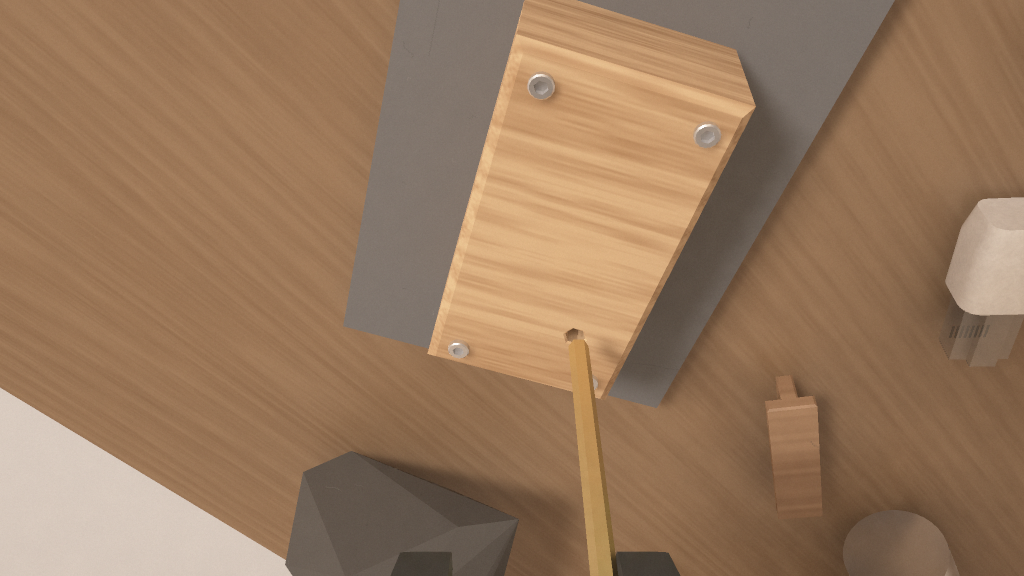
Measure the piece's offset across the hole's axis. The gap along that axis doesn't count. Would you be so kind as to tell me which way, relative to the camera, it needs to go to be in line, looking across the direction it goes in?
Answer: Away from the camera
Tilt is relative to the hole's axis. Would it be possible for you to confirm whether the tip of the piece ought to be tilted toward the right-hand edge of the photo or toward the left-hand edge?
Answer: It ought to be tilted toward the right-hand edge.
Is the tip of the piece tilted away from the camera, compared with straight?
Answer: Yes
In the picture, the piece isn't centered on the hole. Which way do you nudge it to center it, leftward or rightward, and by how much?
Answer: Leftward, 0.6 mm
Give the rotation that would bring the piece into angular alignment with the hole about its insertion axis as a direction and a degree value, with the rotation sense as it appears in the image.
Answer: clockwise 15.3 deg
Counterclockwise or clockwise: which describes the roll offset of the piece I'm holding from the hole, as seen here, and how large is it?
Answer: Counterclockwise, 15.3°.
